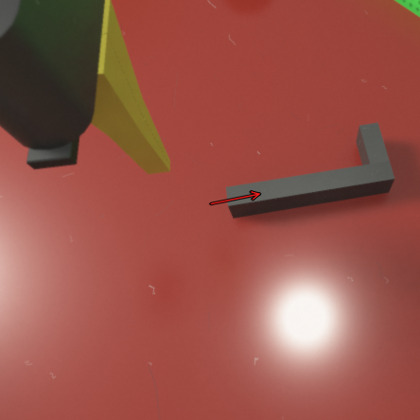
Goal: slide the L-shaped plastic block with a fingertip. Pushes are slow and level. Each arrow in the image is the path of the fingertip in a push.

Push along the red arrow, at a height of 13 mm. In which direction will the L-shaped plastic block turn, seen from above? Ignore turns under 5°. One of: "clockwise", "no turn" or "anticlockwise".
no turn
